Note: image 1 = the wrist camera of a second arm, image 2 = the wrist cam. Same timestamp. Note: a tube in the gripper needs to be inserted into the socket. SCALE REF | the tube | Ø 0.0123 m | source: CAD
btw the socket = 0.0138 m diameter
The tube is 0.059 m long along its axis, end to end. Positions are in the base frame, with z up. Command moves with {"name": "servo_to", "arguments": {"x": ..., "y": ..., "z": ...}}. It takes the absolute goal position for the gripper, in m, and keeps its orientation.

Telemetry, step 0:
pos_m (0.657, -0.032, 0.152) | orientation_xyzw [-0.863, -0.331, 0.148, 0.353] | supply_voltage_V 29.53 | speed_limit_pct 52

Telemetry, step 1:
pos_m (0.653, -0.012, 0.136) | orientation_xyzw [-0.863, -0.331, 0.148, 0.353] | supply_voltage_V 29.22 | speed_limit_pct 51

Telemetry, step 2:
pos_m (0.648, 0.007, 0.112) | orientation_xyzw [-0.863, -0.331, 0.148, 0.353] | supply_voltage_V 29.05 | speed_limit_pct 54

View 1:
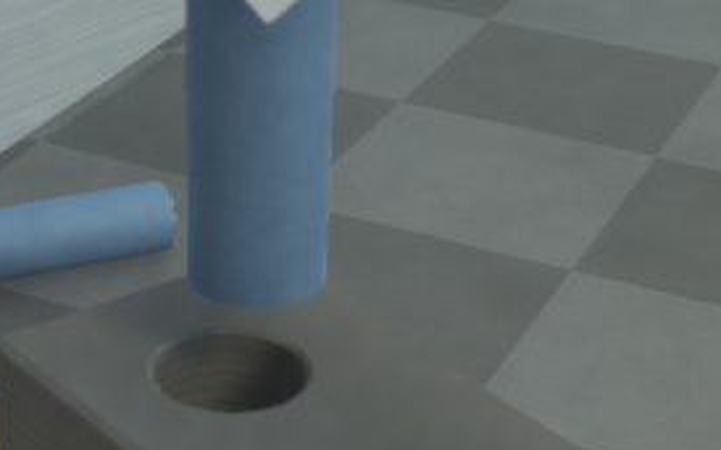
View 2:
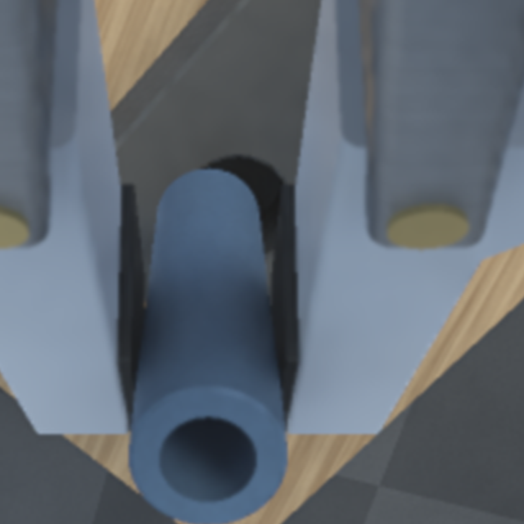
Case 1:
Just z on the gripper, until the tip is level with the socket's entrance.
{"name": "servo_to", "arguments": {"x": 0.648, "y": 0.007, "z": 0.104}}
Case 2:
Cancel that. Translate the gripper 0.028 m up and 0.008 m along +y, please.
{"name": "servo_to", "arguments": {"x": 0.648, "y": 0.015, "z": 0.140}}
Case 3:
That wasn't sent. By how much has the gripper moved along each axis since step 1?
(-0.005, 0.019, -0.024)
